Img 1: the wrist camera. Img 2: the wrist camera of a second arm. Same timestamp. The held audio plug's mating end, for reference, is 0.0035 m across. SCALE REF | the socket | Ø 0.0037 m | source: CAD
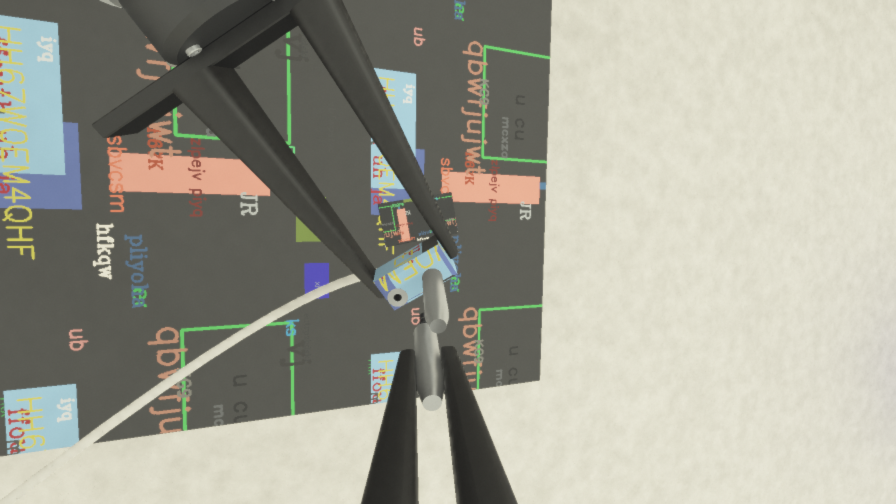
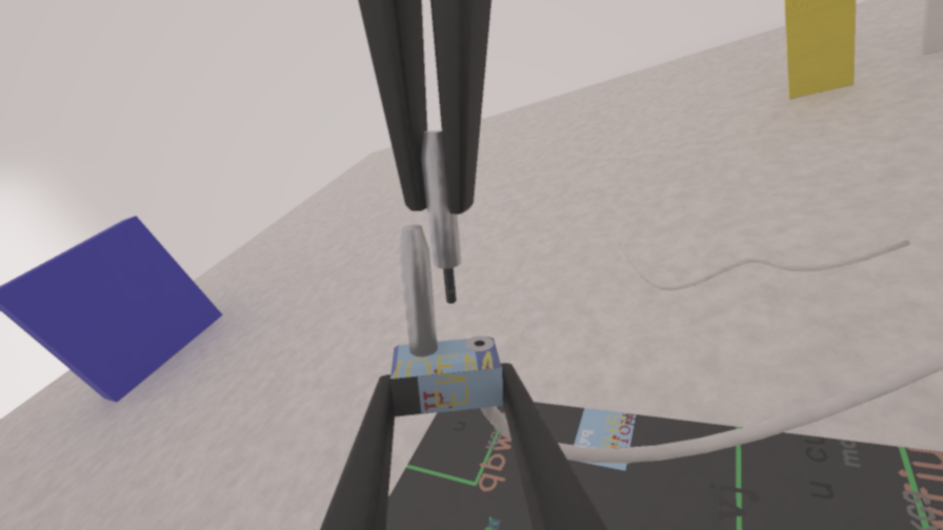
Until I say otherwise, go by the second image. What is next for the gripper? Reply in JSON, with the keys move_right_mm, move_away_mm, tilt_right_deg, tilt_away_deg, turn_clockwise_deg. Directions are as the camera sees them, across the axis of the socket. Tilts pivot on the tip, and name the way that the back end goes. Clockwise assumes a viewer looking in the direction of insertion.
{"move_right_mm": 8.3, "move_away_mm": -7.8, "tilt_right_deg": 2, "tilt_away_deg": 1, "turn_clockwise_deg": 0}
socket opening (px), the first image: [397, 297]
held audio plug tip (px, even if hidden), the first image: [423, 315]
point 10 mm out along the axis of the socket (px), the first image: [397, 308]
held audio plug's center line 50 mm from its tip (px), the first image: [431, 393]
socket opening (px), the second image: [479, 343]
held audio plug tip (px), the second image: [451, 302]
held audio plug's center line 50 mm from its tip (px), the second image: [435, 146]
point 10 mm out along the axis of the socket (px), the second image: [478, 316]
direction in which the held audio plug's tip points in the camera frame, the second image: [0.07, 0.92, 0.38]
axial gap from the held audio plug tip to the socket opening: 11 mm
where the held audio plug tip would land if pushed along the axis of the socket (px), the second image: [453, 332]
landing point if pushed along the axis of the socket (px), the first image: [422, 302]
